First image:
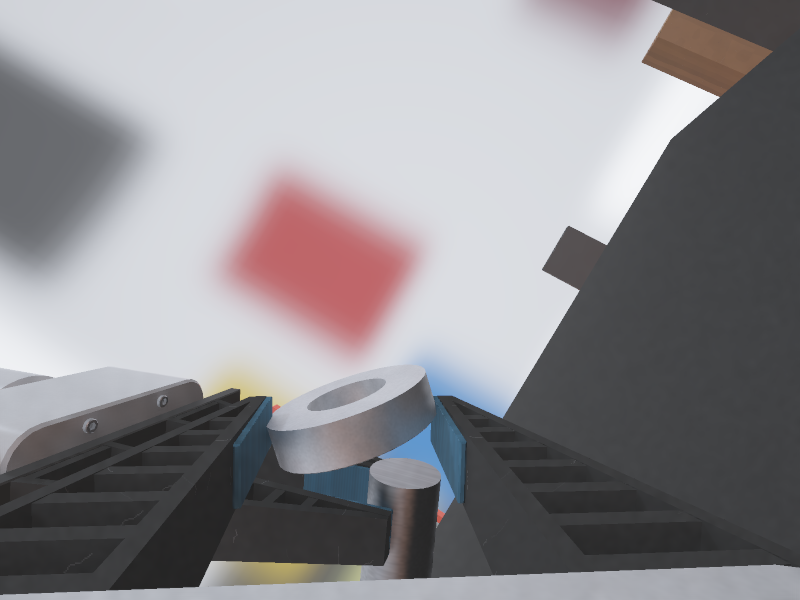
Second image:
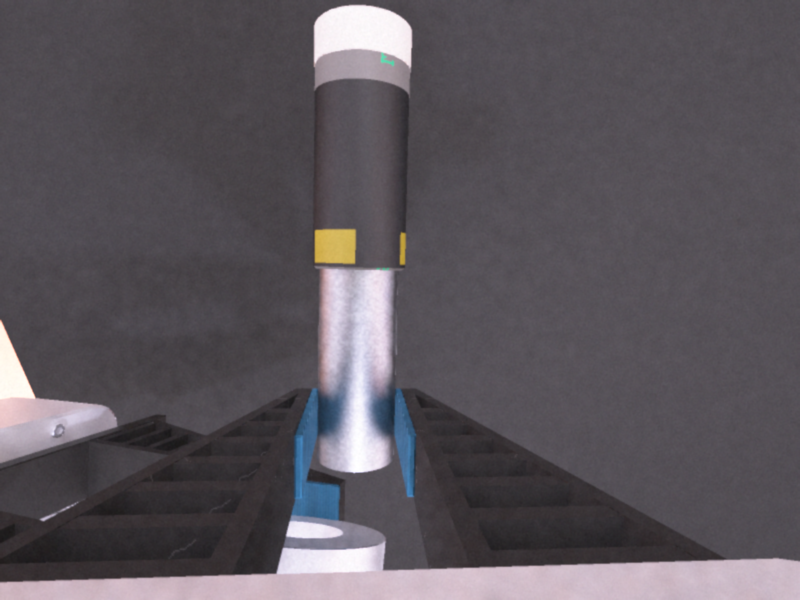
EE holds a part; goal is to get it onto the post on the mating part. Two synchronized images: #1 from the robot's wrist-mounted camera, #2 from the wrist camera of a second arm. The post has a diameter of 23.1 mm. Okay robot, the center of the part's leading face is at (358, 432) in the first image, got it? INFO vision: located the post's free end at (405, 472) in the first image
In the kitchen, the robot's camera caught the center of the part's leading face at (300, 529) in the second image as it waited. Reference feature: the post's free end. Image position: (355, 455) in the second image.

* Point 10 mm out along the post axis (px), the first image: (408, 442)
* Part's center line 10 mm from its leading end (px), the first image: (348, 400)
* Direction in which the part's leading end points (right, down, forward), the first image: [0.29, 0.95, 0.08]
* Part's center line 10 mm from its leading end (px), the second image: (294, 569)
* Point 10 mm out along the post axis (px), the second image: (355, 487)
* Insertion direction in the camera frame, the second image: [0.03, -1.00, -0.08]
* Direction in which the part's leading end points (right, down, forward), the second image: [0.10, -0.95, 0.29]
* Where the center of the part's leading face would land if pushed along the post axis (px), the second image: (300, 473)
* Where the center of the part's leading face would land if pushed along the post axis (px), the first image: (354, 484)

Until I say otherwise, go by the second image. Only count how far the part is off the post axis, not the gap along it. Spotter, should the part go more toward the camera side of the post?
No

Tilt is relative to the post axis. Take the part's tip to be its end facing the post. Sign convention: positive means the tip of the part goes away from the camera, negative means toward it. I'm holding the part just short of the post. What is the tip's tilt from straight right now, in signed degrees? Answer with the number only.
21

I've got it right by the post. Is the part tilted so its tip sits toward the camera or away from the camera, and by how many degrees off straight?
Tip away from the camera, 21°

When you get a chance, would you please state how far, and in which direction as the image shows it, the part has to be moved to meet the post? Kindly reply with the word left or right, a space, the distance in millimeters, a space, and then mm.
right 16 mm

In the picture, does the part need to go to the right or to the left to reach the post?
It needs to go to the right.
